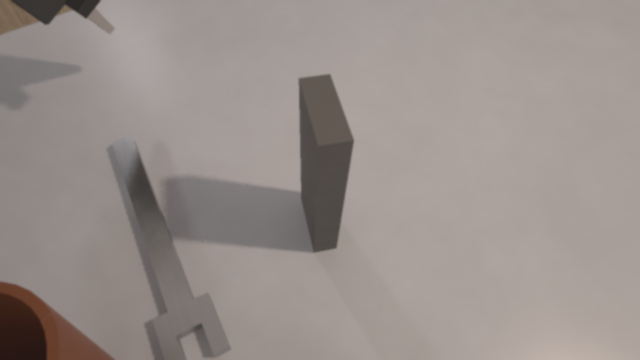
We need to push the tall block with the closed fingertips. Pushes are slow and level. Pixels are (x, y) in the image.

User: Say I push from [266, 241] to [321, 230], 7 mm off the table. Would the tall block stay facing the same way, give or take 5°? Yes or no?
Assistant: No
